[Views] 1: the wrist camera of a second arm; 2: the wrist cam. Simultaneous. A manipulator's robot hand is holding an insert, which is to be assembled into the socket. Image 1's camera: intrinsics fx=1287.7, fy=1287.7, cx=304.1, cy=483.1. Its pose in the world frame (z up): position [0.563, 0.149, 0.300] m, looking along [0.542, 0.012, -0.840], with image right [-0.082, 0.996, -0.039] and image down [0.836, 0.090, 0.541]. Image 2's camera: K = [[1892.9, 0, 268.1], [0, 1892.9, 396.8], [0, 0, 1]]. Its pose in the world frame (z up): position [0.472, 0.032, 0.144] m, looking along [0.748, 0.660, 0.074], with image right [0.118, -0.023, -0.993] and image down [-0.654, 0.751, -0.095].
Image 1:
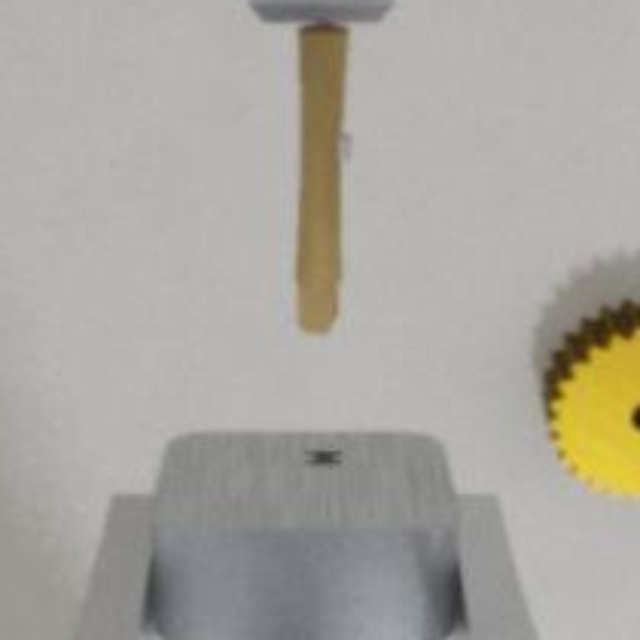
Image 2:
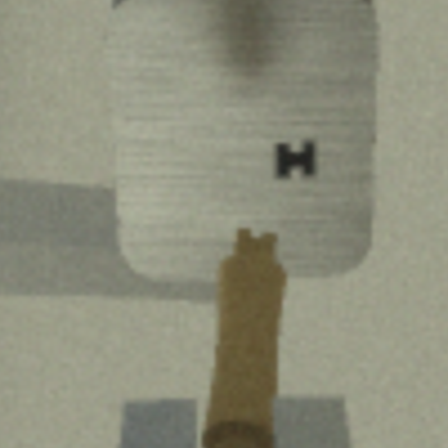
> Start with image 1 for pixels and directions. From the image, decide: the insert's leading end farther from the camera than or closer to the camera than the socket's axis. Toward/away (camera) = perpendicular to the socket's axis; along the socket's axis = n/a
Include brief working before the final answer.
Image 1: leading end at (317, 329), socket at (324, 457)
Image 2: leading end at (254, 241), socket at (296, 160)
Let g be the gap along the axis, d the offset away from image 1's camera, and s the offset to the right in image 1
s ≈ -0.9 mm
In image 1 it looks 15.2 mm out along the axis: 0.92 g + 0.4 d = 15.2
In image 2 it looks -5.0 mm across the axis (right is positive): 1.0 d - 0.09 s = -5.0
Solving: g = 18.7 mm, d = -5.1 mm
=> closer
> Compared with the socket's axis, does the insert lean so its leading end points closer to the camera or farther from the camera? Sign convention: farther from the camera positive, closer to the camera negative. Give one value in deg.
3
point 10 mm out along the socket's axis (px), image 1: (324, 384)
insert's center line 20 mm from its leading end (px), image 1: (321, 161)
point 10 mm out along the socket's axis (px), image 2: (299, 205)
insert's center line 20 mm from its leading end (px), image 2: (246, 353)
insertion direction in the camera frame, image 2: [-0.03, -0.59, 0.80]
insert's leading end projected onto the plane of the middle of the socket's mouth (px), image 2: (250, 153)
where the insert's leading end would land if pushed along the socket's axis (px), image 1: (317, 473)
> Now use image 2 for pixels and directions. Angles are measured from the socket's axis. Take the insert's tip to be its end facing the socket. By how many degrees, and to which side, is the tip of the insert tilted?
3° to the right
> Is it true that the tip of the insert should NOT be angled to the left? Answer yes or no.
no
